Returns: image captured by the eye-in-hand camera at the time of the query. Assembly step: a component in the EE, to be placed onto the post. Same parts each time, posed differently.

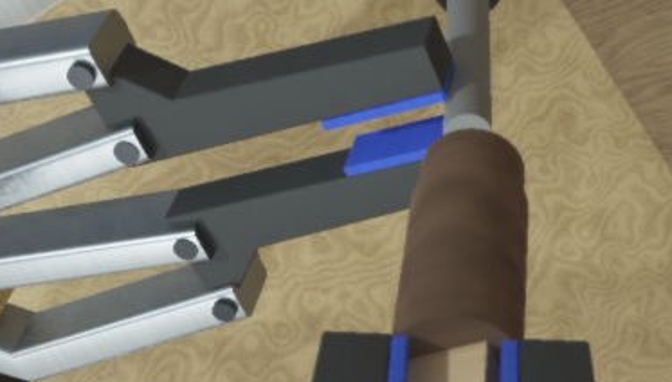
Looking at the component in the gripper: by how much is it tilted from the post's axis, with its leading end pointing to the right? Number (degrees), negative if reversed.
3
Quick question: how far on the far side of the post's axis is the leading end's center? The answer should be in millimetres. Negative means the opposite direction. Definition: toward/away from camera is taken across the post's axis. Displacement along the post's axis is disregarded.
-4.6
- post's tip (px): (467, 135)

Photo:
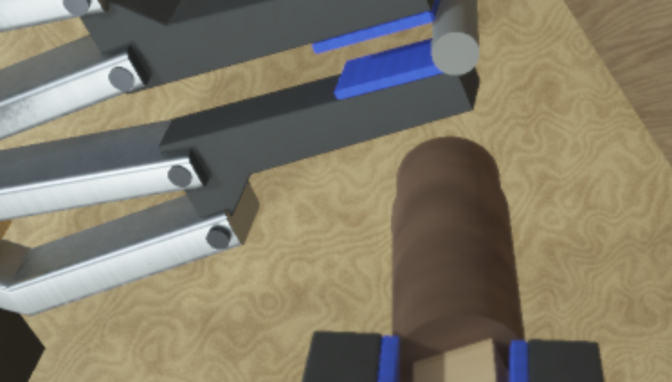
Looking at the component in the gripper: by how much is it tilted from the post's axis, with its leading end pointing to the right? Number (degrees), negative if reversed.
-2
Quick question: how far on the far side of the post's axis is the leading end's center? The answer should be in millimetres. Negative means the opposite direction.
3.7
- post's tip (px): (455, 53)

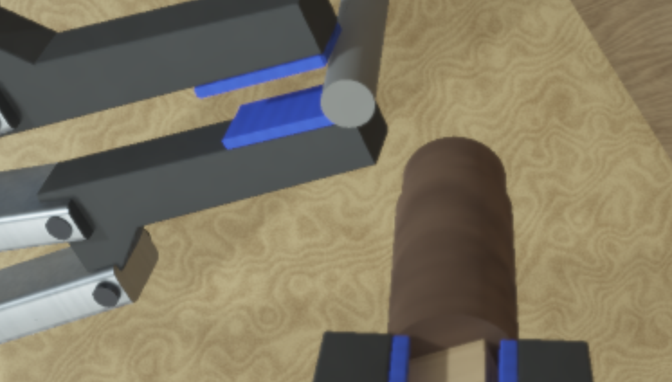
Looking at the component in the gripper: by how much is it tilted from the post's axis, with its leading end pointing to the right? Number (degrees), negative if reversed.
-1
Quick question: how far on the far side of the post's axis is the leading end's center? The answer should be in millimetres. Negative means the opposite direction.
9.2
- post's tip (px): (347, 104)

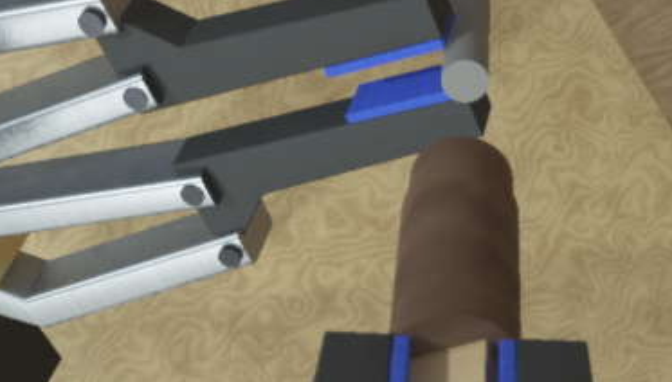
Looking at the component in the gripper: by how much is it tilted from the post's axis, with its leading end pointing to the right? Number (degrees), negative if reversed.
0
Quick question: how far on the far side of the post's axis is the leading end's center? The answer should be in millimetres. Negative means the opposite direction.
0.0
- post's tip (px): (465, 81)

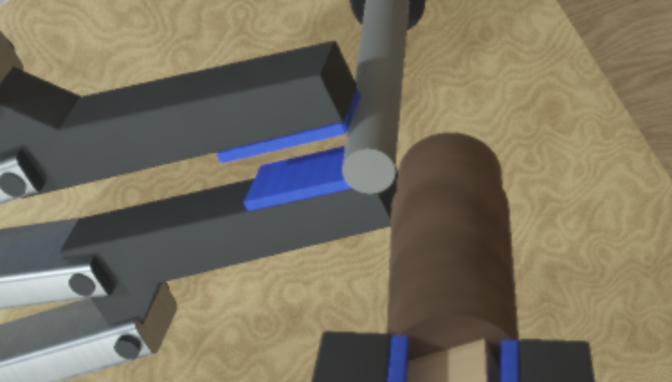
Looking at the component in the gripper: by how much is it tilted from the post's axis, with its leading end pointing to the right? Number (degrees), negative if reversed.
-2
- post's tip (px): (368, 171)

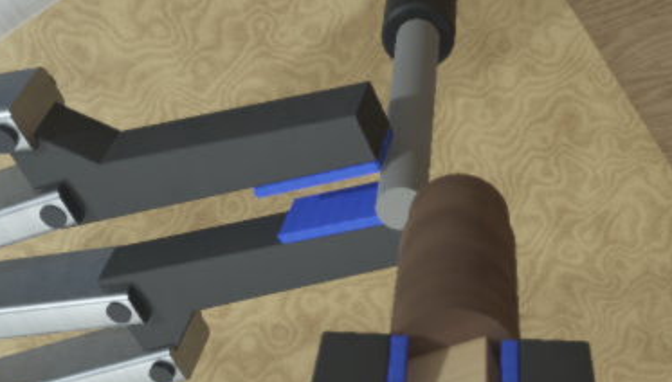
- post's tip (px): (401, 209)

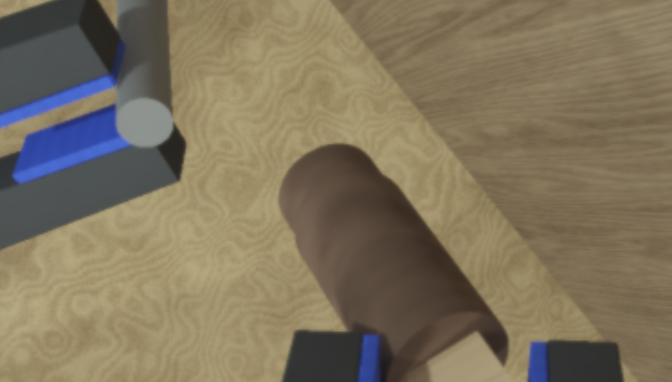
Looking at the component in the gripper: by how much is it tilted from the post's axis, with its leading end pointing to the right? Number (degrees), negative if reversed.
-15
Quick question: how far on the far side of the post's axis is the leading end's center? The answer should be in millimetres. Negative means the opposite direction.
12.1
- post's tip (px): (144, 123)

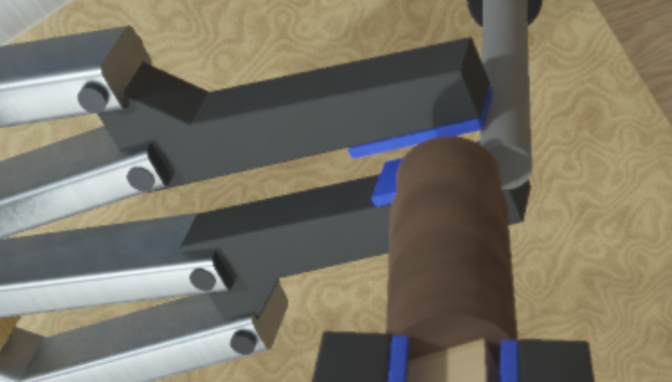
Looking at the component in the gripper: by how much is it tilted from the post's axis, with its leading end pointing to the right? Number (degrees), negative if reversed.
-2
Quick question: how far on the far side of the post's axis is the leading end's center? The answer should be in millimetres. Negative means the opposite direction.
0.7
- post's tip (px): (505, 167)
